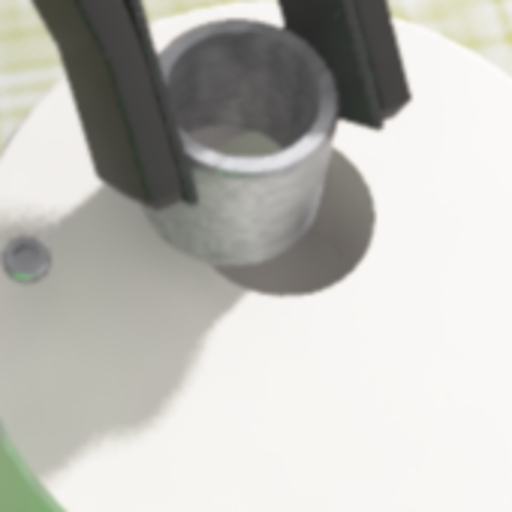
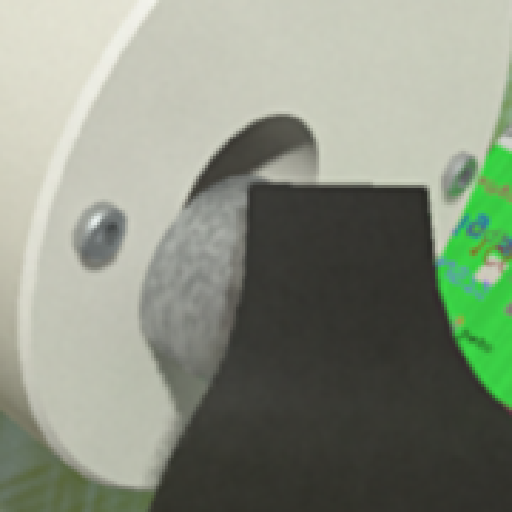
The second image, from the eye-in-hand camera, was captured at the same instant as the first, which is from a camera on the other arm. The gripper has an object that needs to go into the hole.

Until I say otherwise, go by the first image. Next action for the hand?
Tilt the object's back end 4 deg to the near side, pivoting on its leading end. Move the object 6.9 mm right and 1.7 mm to the near side. Then push it straight in.
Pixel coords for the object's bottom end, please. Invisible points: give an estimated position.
(228, 185)
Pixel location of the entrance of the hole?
(281, 211)
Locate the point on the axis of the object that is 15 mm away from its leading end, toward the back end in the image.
(239, 117)
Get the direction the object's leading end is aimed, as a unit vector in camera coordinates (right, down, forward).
[-0.03, 0.57, 0.82]
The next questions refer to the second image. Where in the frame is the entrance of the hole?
(248, 210)
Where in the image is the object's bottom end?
(218, 268)
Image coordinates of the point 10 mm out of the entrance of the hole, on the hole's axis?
(315, 251)
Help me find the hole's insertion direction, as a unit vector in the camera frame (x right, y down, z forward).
[-0.72, -0.50, 0.48]
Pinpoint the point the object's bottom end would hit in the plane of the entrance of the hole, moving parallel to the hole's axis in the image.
(212, 264)
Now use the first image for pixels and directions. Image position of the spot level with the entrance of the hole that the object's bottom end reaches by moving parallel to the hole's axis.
(227, 189)
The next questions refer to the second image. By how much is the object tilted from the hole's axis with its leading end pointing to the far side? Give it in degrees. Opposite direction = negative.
4
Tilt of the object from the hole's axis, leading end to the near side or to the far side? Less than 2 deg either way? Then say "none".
far side
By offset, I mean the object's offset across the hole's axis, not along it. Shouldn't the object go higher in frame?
Yes
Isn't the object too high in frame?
No
